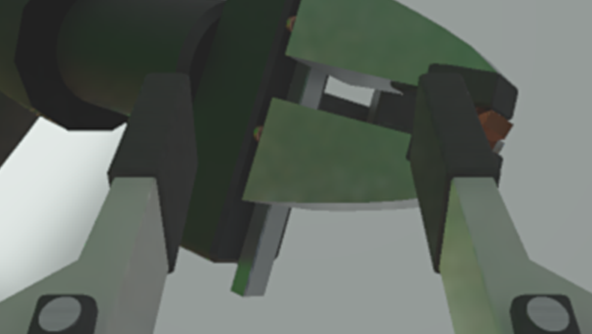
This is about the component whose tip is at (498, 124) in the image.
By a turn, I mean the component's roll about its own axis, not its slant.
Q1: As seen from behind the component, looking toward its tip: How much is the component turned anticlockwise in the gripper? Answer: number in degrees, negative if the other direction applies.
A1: 17.9

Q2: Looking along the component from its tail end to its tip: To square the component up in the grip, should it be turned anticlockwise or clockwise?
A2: Clockwise

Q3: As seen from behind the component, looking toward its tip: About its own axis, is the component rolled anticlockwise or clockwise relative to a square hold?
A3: Anticlockwise
